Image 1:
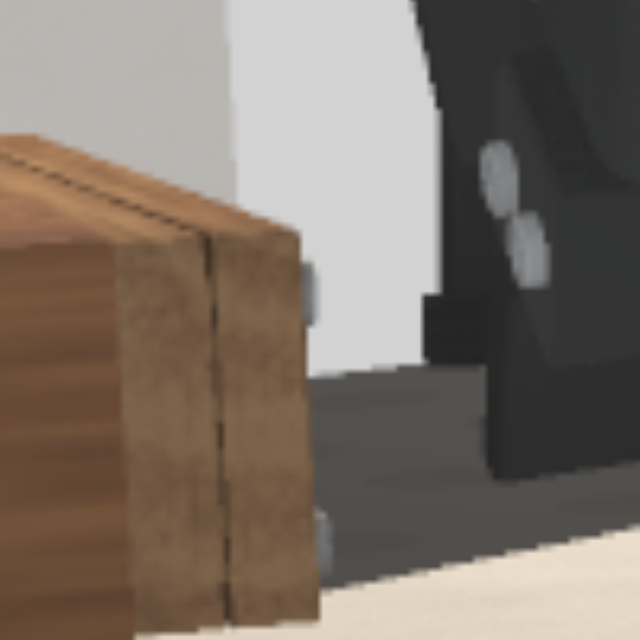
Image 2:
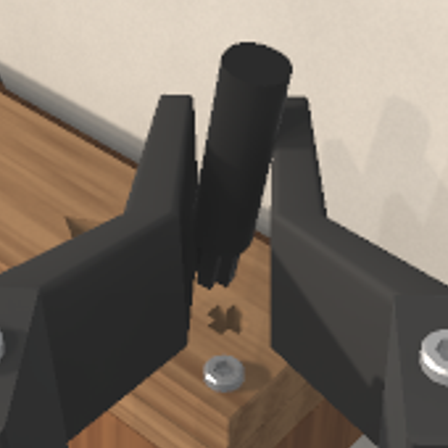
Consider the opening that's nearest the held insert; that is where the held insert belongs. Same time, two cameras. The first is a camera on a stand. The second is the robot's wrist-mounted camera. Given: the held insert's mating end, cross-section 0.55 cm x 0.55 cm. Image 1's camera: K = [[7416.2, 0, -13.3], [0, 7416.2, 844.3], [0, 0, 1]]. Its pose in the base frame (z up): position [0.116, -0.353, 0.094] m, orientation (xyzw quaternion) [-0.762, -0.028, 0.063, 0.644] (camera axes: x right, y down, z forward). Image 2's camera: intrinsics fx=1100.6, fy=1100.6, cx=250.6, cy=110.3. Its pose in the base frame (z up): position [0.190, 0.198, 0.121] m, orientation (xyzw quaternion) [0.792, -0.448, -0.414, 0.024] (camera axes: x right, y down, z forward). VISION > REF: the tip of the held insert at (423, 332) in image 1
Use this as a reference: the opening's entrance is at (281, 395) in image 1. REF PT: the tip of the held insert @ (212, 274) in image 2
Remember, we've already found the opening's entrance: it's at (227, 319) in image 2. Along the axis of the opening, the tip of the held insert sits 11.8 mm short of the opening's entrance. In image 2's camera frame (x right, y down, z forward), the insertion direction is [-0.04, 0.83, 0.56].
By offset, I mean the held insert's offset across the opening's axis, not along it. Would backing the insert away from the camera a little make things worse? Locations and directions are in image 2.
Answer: No
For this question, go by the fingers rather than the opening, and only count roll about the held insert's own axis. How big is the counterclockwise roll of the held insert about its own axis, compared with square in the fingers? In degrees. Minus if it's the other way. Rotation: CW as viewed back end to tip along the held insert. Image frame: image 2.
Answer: -25
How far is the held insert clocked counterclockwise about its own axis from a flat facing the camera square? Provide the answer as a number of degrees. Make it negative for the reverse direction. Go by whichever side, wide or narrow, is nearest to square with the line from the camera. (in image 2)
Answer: -20
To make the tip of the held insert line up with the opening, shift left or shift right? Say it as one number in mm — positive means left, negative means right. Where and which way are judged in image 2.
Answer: -2.3
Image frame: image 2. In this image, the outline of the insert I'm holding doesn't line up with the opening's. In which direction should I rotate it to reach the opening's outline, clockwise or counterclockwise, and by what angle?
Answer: Clockwise, 13°.
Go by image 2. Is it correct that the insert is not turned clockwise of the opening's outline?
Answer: Yes
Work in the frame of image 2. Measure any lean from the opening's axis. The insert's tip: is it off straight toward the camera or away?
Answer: Away, by 5°.
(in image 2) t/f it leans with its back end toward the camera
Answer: true
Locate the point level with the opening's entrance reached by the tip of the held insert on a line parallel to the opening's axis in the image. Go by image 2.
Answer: (210, 336)
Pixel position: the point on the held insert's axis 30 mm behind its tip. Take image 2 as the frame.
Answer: (248, 103)
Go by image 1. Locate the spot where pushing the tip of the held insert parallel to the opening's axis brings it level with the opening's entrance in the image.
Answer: (279, 343)
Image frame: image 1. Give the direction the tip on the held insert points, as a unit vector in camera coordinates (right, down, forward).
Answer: [-1.00, 0.06, 0.00]
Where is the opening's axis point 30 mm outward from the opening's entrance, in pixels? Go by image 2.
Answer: (235, 150)
